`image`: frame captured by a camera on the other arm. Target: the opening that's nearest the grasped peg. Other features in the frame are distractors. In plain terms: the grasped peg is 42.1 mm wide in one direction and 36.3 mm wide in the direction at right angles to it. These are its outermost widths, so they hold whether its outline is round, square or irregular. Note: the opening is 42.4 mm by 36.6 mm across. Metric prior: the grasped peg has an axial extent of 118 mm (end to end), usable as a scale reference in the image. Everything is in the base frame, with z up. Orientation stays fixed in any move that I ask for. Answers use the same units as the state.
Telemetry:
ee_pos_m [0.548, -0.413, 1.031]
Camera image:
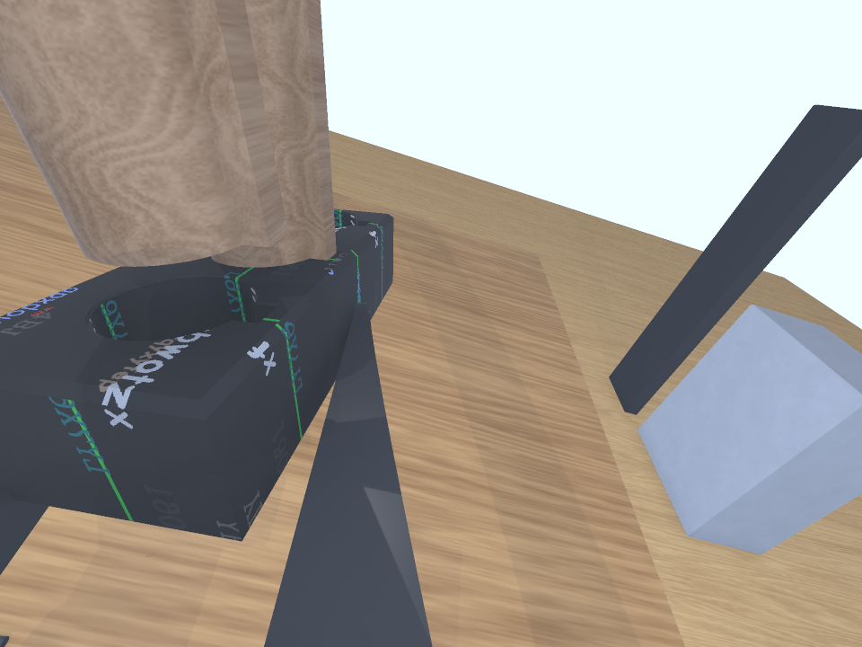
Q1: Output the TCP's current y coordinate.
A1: -0.413
